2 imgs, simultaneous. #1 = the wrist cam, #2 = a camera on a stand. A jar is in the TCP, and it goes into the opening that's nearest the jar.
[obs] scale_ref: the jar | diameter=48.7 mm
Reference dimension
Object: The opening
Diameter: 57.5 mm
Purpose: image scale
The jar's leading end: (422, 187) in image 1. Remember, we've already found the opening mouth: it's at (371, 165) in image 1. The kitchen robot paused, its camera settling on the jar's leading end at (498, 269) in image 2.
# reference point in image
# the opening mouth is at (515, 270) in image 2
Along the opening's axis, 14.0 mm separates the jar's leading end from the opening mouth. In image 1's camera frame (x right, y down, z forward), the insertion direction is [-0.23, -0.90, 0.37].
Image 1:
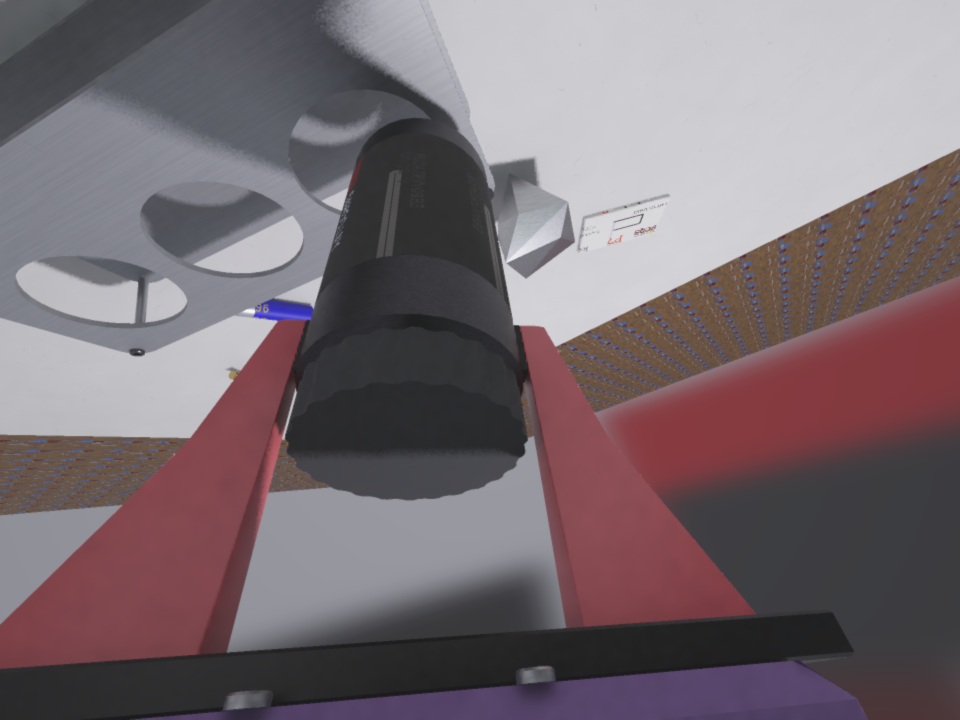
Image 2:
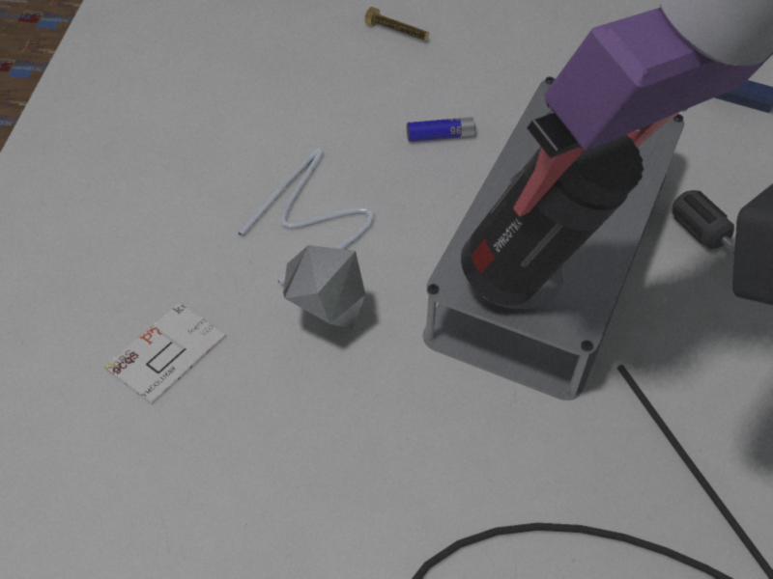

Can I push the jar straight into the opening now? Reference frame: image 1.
Not yet. Tilt the jar's tail end 8.9° right and 18.5° away from the camera, pivoting on its leading end. Move the jar 16.9 mm left. Then push it straight in.
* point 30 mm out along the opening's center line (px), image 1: (382, 226)
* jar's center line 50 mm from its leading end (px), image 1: (418, 268)
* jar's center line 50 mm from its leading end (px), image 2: (540, 221)
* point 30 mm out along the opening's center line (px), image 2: (522, 236)
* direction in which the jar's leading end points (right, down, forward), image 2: [-0.34, 0.49, 0.80]
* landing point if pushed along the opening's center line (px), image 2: (495, 285)
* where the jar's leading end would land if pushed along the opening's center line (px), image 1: (415, 160)
